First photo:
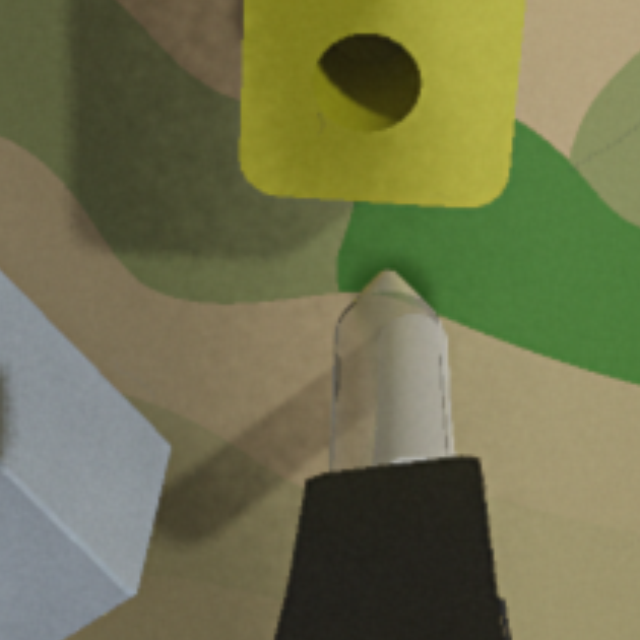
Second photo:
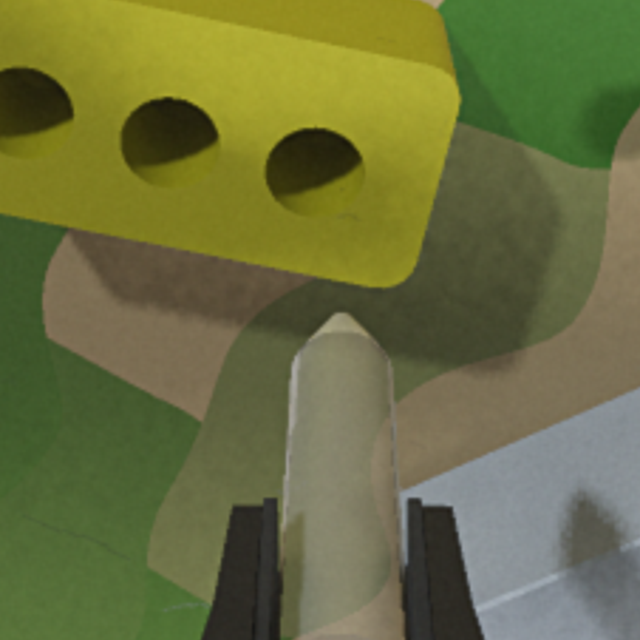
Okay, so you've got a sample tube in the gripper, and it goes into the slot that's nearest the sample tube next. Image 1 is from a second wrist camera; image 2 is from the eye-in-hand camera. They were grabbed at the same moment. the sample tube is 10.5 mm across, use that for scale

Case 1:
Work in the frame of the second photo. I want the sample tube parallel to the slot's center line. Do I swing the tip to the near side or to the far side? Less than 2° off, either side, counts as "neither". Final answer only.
neither
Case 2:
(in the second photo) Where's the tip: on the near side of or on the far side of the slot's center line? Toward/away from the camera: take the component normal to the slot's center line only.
Near side
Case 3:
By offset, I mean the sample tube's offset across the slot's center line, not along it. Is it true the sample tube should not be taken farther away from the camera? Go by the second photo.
No
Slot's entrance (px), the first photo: x=367, y=83
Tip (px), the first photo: x=387, y=281
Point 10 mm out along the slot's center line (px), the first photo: x=364, y=118
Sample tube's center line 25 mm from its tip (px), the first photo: x=391, y=449
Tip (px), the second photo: x=341, y=323
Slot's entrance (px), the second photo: x=314, y=172
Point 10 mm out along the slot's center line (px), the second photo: x=313, y=208
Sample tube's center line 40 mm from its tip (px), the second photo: x=342, y=606
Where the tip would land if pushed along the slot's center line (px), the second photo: x=340, y=156
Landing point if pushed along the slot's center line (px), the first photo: x=391, y=105
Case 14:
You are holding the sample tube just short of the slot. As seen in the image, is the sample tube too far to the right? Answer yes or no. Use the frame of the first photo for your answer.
Yes
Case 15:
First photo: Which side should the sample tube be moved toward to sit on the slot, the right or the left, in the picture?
left
